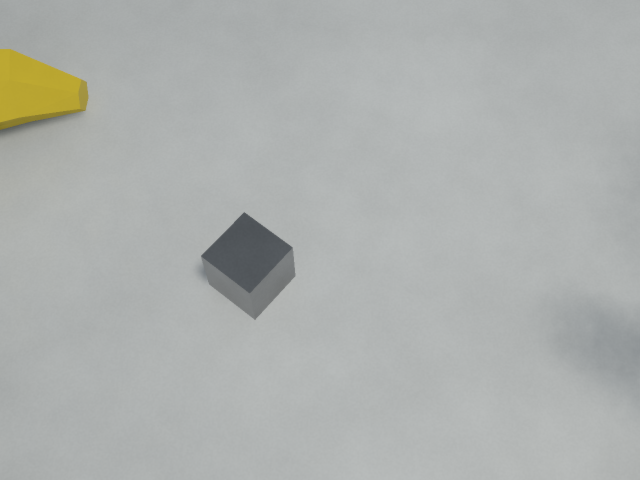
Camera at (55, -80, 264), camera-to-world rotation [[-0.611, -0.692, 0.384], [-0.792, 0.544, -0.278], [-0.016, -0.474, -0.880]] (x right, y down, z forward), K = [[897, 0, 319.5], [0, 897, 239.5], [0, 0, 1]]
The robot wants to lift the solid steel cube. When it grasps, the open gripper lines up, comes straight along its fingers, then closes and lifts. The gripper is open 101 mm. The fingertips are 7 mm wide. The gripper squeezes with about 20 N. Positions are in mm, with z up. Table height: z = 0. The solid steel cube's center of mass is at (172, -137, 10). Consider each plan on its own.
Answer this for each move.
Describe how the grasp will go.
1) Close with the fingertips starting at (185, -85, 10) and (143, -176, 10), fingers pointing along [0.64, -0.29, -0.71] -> It slips out as the fingers close.
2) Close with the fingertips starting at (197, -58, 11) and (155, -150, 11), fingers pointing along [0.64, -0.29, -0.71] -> A finger catches its edge, and pushes it aside.
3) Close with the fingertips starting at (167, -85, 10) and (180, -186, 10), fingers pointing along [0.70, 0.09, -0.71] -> It's held firmly, and lifts cleanly.
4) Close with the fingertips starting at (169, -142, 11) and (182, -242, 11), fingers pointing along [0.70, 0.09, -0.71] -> A finger hits the solid steel cube on the way in.
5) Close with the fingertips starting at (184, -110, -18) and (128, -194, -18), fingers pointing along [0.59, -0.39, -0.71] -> A finger hits the table on the way in.
